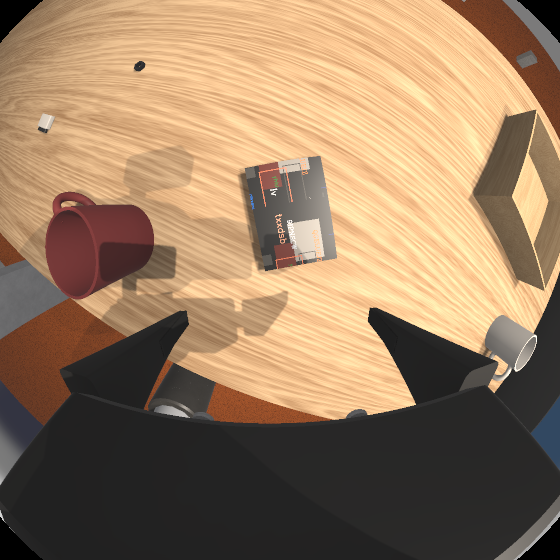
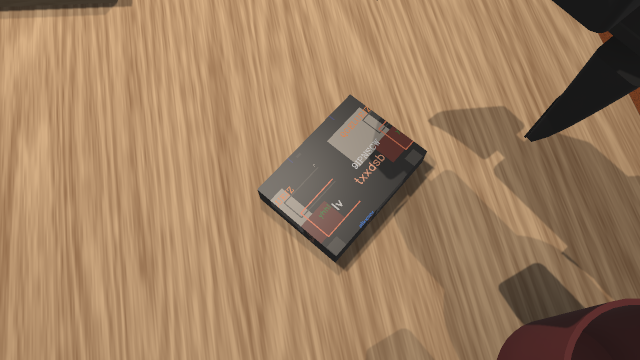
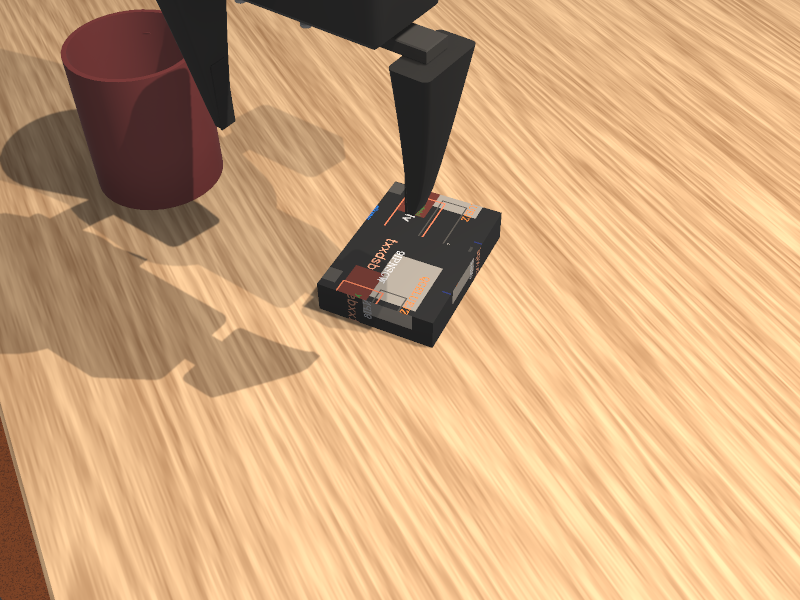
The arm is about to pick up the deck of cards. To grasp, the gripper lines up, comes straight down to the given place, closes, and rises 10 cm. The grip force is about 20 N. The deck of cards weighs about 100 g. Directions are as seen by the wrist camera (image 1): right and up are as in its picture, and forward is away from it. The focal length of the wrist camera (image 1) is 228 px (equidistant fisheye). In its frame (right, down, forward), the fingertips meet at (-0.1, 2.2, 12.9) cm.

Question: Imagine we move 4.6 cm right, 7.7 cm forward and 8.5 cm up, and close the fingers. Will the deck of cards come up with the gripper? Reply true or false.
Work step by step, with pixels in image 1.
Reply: Open fingertips: (270, 212) and (380, 215)
Their height above the table: 1.1 cm
Way in: a finger hits the deck of cards at (269, 217).
Answer: false
